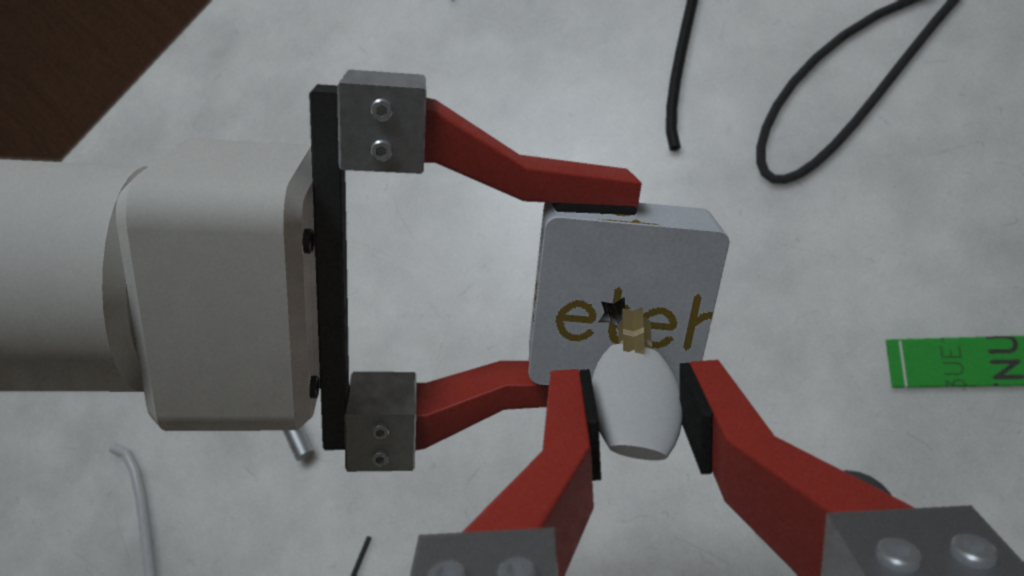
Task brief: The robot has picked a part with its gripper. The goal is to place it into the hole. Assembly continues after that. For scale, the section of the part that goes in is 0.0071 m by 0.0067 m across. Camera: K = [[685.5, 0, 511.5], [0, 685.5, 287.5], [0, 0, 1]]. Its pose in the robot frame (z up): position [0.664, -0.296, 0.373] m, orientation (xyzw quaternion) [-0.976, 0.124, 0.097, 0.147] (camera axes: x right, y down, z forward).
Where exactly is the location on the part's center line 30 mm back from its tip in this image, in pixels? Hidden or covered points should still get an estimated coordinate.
(637,417)
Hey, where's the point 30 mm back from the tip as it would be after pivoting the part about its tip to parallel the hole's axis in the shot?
(655,391)
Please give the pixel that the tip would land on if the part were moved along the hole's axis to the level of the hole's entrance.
(631,308)
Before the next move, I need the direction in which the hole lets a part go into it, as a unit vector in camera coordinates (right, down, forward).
[0.03, -0.41, 0.91]
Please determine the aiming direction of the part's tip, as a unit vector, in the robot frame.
[0.15, 0.77, -0.62]
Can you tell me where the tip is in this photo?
(633,317)
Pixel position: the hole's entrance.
(615,313)
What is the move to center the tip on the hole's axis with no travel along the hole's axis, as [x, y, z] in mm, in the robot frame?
[-3.7, -0.1, -0.1]
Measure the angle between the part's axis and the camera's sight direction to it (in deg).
39 degrees
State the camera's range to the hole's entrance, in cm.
15.9 cm
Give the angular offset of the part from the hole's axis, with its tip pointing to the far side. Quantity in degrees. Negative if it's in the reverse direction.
-10
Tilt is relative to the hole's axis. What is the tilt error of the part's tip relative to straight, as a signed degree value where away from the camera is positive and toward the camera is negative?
-10°
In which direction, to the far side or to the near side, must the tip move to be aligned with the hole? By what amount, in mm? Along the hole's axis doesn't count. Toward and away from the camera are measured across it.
0 mm
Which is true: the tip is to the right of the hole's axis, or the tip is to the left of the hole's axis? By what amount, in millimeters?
Right, 4 mm
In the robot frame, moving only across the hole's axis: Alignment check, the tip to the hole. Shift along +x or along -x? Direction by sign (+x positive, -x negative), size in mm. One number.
-4
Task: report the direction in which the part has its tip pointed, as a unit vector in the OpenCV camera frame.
[0.12, -0.59, 0.80]
